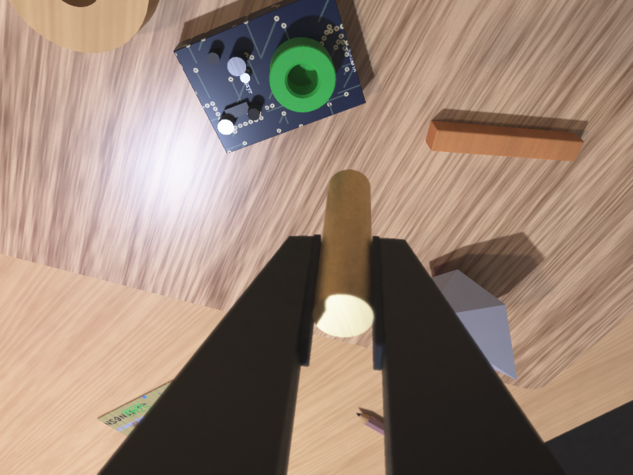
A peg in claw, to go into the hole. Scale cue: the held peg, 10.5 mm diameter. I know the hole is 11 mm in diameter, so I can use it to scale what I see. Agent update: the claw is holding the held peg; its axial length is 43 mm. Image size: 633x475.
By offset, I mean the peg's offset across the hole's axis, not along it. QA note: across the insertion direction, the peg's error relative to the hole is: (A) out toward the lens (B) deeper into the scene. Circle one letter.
B
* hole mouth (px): x=302, y=80
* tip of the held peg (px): x=349, y=188
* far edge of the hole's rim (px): x=306, y=95
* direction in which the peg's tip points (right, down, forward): [0.09, -0.59, 0.80]
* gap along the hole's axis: 64.0 mm
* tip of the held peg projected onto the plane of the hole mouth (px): x=325, y=97
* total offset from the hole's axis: 10.2 mm
